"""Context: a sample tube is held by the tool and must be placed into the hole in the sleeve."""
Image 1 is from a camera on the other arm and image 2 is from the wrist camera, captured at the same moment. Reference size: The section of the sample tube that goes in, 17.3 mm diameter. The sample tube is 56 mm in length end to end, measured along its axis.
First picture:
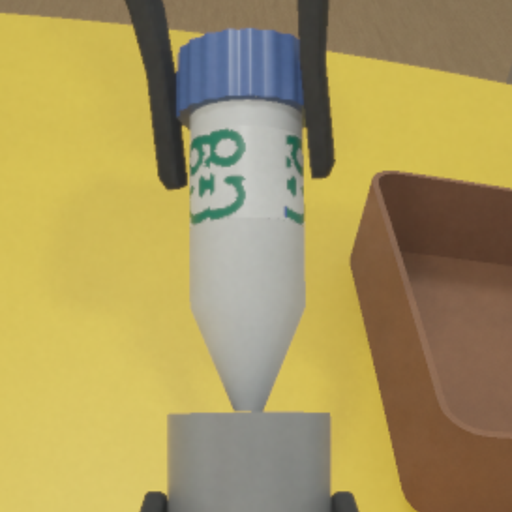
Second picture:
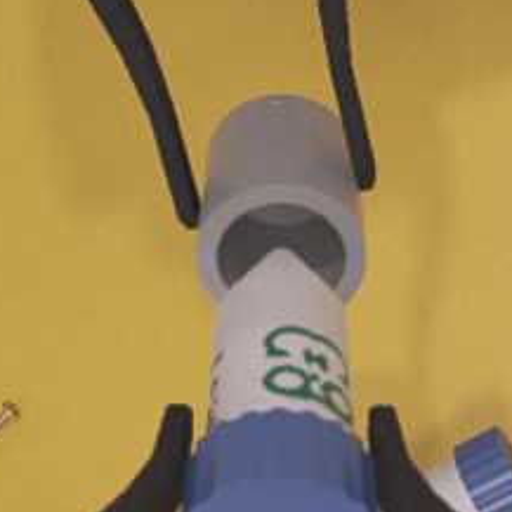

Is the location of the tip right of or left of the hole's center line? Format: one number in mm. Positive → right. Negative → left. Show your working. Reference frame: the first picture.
Tip at [248, 411], hole at [248, 413]
Gap along the axis ≈ 0.3 mm
Pushed straight in, it lands at [248, 413]
Its miss has a component of 0.1 px right
Scale that way ≈ 6.74 px/mm
Offset = 0.1 / 6.74 = 0.0 mm
So: 0.0
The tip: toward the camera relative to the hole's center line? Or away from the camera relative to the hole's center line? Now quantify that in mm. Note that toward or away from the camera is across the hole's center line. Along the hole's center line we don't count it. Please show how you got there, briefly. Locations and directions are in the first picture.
The first picture: tip at [248, 411], hole at [248, 413]
The second picture: tip at [281, 261], hole at [281, 259]
Let g be the gap along the axis, d the offset away from the first picture's camera, and s the offset to the right in the first picture
s ≈ 0.0 mm
In the first picture it looks 0.3 mm out along the axis: 1.0 g - 0.02 d = 0.3
In the second picture it looks 0.3 mm out along the axis: 0.54 g + 0.81 d + 0.22 s = 0.3
Solving: g = 0.3 mm, d = 0.2 mm
So: Away, 0.2 mm
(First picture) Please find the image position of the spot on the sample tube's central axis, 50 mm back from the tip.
[246, 89]
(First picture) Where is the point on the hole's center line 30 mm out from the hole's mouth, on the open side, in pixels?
[247, 215]
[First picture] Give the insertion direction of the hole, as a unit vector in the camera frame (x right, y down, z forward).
[0.01, 1.00, -0.03]
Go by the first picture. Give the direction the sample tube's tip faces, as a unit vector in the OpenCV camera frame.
[0.01, 1.00, -0.03]
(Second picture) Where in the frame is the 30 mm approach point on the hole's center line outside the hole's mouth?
[280, 393]
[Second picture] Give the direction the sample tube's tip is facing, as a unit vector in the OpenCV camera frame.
[0.02, -0.56, 0.83]
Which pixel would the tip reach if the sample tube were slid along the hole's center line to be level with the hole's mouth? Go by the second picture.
[281, 259]
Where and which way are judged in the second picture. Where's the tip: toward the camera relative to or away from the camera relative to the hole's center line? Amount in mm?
Away, 0.1 mm
